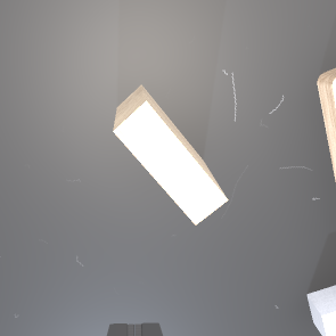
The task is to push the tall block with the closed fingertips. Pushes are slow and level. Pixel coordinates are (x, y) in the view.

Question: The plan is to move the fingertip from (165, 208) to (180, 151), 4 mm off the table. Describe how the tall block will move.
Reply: It slides, and turns counterclockwise by about 30° (seen from above).

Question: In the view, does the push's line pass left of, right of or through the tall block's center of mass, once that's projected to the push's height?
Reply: Right of it

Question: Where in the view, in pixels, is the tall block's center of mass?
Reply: (166, 148)

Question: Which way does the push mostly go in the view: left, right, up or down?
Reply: up
